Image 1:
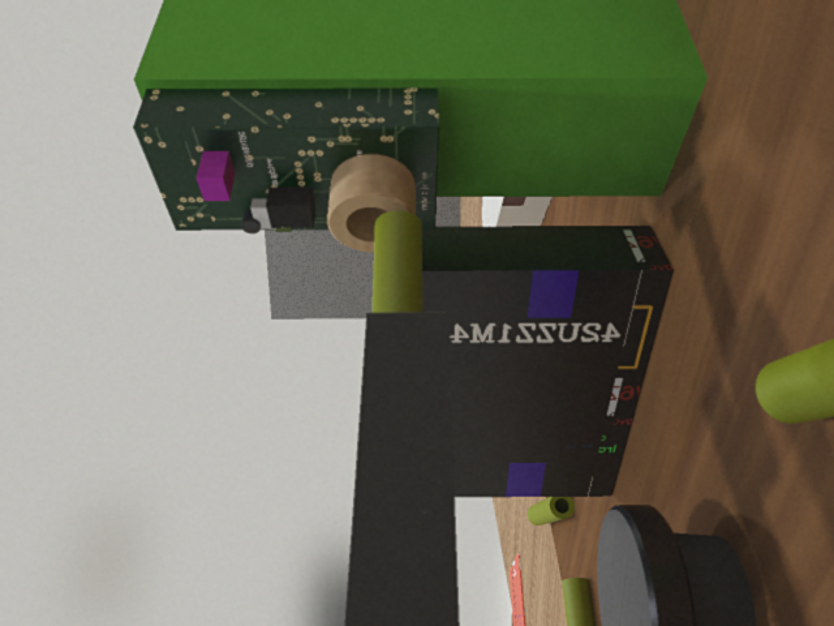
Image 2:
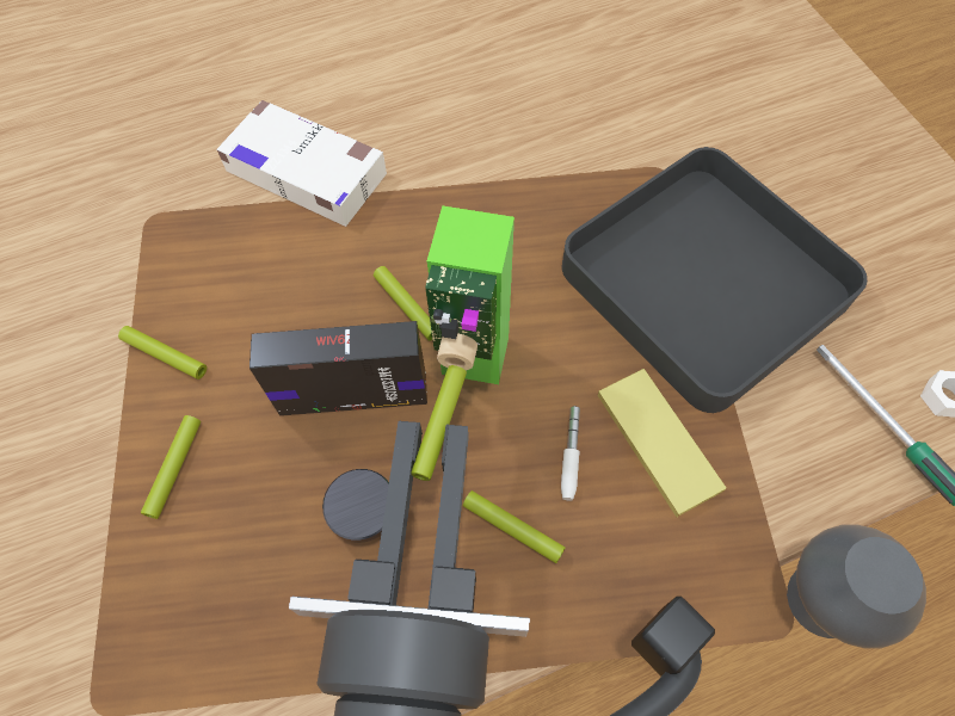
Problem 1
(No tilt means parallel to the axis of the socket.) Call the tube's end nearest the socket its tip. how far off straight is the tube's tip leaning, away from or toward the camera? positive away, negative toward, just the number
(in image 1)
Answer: -5°
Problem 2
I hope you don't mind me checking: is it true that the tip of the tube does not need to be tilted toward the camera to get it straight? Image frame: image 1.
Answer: Yes
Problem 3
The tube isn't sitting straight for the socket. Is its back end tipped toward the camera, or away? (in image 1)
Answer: Away
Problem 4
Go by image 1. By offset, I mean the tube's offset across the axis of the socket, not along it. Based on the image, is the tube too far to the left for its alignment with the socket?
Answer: No
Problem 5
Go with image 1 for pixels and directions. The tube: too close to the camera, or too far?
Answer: Too close
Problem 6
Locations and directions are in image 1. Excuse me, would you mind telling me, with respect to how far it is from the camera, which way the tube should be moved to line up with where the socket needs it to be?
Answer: Farther from the camera
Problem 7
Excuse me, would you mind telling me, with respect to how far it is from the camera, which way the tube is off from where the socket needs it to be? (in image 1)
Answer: Too near the camera
